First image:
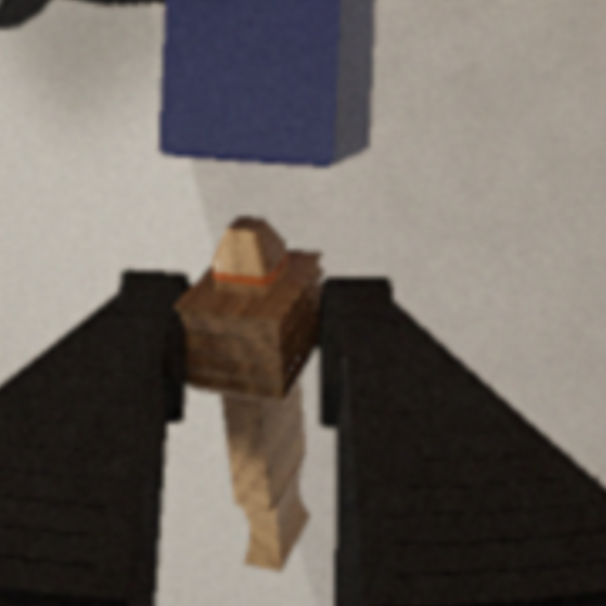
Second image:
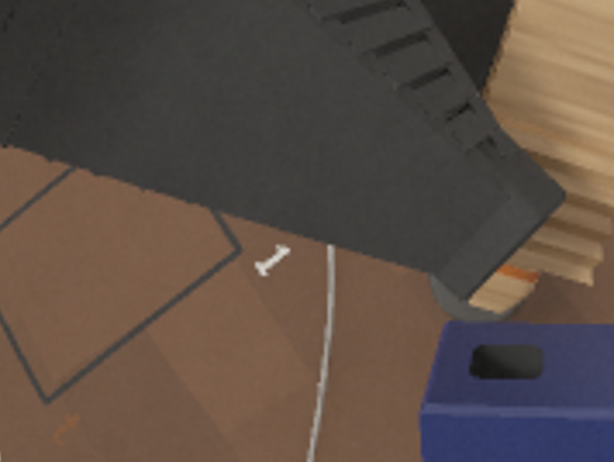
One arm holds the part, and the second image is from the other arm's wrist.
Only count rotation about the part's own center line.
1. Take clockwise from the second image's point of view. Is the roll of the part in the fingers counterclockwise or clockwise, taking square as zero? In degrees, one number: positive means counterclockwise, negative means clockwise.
20.4
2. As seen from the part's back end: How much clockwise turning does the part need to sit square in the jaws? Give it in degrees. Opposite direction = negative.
20.4
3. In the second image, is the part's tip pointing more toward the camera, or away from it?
away
